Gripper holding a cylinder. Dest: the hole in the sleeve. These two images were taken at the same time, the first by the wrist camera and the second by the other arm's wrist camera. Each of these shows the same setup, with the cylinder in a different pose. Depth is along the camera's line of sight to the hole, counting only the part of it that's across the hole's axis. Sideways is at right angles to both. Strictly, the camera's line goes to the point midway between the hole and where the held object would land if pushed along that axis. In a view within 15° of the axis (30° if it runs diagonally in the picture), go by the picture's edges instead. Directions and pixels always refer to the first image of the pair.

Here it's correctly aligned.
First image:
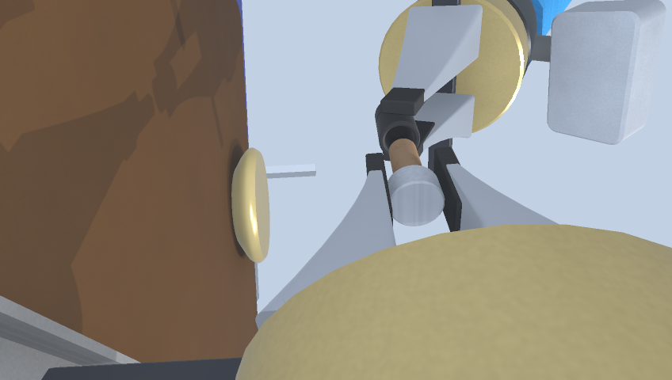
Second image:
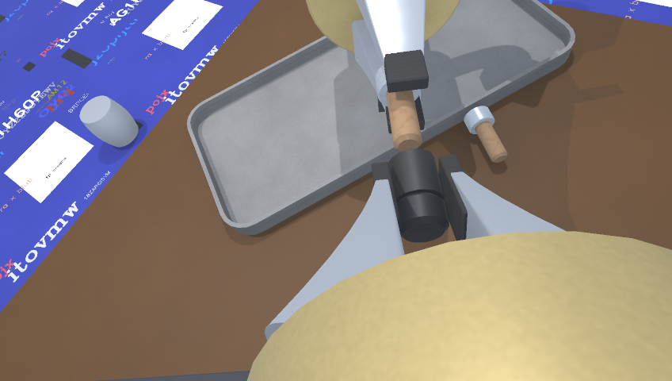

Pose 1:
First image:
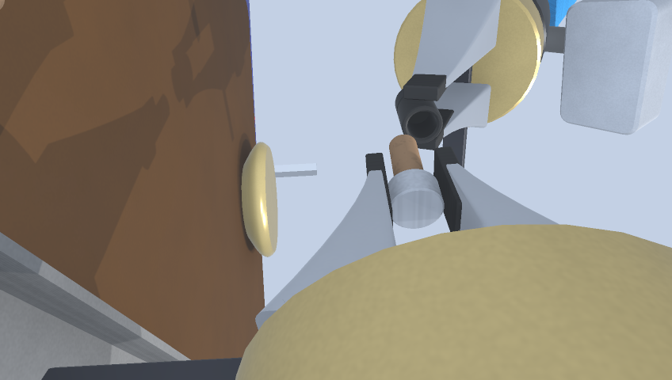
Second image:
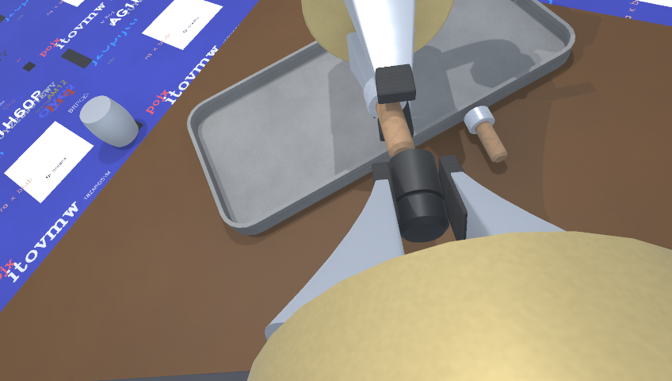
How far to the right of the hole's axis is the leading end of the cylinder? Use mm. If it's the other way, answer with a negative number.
-8.2
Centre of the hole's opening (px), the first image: [422, 125]
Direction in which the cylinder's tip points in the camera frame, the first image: [0.01, -0.64, 0.77]

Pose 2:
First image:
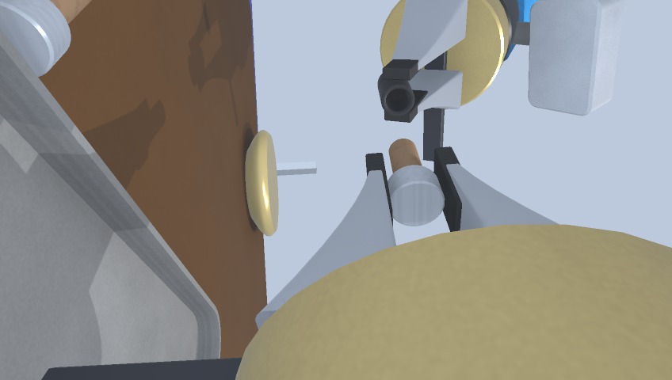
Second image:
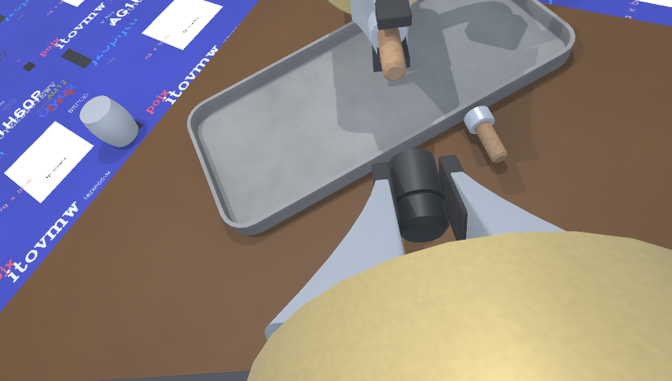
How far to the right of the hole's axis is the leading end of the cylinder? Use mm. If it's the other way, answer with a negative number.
-3.5
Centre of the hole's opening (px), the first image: [397, 100]
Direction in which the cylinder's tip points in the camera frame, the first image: [0.01, -0.55, 0.83]

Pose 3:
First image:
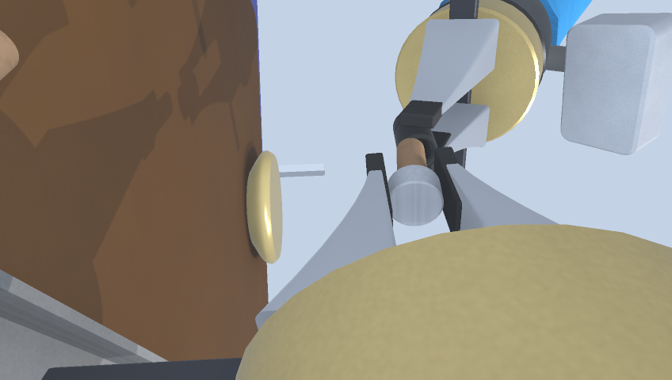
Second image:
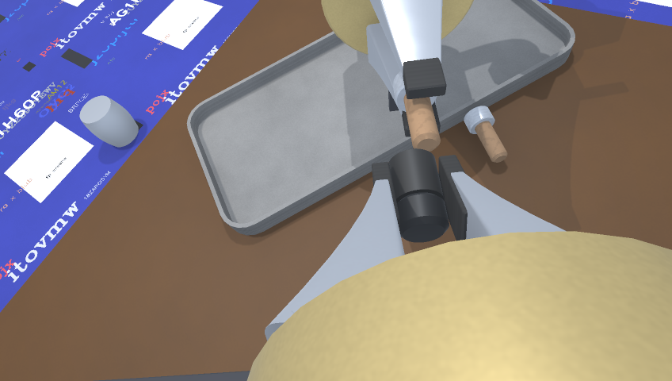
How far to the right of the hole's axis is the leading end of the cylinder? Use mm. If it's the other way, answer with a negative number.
-2.2
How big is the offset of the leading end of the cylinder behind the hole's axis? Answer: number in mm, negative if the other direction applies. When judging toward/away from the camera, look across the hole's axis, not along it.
-7.0
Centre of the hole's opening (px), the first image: [417, 152]
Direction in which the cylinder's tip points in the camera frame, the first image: [0.11, -0.56, 0.82]
